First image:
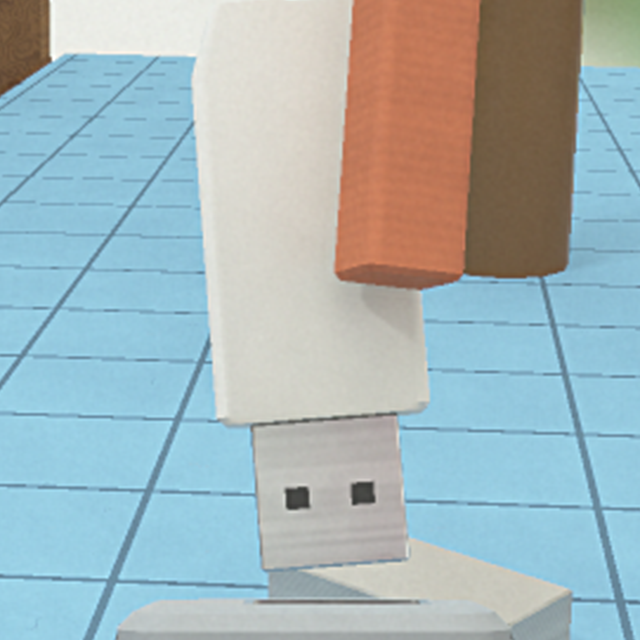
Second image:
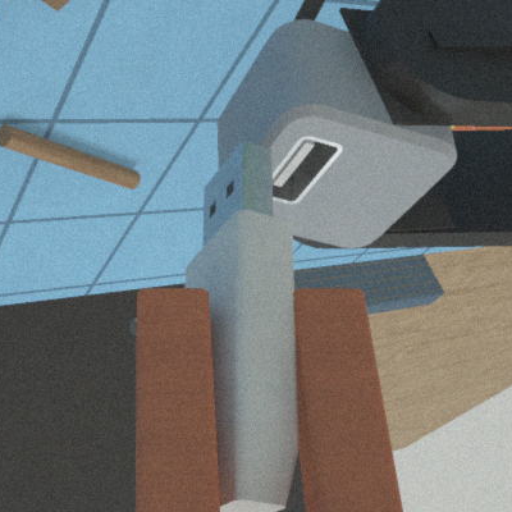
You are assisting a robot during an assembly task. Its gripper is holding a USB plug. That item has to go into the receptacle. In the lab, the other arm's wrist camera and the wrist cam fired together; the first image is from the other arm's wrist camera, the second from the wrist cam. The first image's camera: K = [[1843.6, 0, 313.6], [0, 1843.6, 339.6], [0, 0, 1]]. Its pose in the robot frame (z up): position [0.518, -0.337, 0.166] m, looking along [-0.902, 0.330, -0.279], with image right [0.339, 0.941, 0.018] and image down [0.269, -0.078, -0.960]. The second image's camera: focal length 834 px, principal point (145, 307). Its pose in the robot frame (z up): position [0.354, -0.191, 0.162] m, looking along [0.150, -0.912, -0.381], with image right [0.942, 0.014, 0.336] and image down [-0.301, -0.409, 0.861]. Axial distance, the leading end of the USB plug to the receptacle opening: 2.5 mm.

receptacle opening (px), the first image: (336, 602)
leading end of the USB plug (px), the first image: (336, 566)
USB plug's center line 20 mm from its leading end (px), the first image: (316, 323)
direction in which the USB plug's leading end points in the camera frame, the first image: [0.08, 0.99, -0.10]
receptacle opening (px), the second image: (299, 171)
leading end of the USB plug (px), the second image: (236, 168)
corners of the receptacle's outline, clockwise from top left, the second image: (304, 137), (339, 147), (294, 202), (261, 193)
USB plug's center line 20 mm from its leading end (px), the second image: (236, 299)
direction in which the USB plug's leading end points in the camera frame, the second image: [0.05, -0.90, 0.44]
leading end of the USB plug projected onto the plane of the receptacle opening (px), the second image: (236, 154)
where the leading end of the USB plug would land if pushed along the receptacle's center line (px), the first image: (336, 597)

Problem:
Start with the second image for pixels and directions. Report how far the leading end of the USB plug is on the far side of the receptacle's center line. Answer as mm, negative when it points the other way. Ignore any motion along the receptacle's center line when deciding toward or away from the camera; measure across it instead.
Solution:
-4.9

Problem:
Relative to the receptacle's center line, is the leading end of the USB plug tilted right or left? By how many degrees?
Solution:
2.3 degrees right

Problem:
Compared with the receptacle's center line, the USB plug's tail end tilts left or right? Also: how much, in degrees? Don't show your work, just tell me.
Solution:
2.3 degrees left

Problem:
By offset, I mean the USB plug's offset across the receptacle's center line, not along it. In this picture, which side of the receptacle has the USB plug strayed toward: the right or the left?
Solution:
It has strayed toward the left.

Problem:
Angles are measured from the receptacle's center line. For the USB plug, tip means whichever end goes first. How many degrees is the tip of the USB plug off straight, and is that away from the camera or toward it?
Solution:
3.9°, toward the camera

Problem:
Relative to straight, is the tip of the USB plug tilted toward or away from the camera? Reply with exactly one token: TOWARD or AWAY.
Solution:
TOWARD

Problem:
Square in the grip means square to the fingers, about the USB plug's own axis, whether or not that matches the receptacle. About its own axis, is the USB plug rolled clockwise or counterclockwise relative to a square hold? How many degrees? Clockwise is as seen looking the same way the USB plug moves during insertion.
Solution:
20.8 degrees clockwise

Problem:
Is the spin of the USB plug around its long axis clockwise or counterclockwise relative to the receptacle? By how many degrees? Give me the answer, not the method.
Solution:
1.2 degrees clockwise

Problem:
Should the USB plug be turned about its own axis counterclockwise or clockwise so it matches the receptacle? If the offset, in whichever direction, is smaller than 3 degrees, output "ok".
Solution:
ok
